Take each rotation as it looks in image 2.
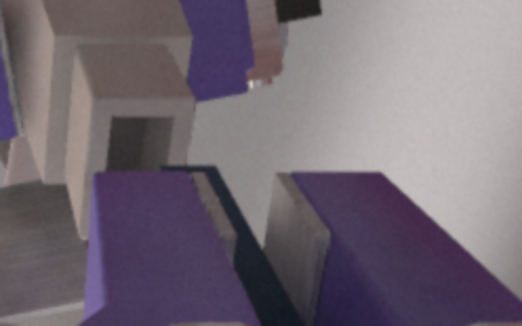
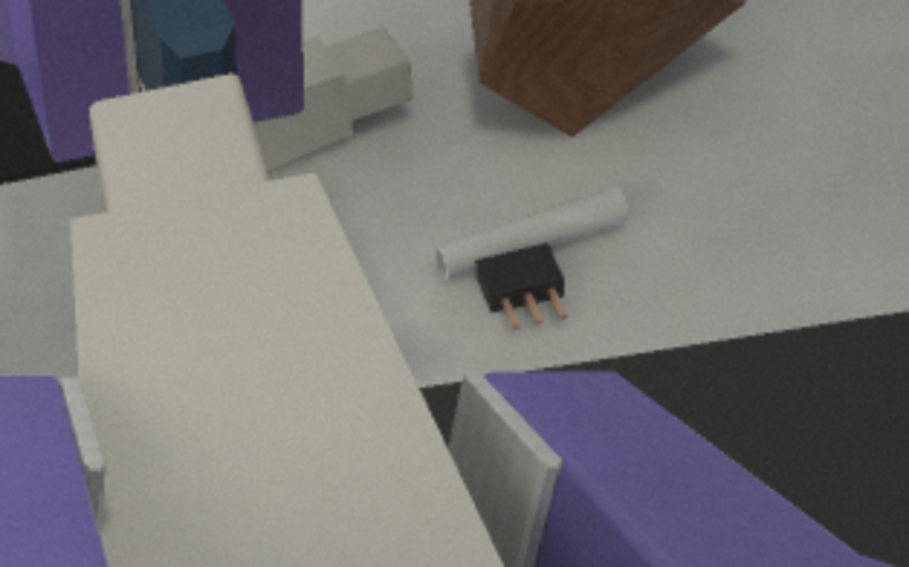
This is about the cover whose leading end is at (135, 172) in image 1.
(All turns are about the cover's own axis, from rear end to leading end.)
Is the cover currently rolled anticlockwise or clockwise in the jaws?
Anticlockwise
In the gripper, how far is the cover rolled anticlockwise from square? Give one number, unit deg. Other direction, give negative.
13
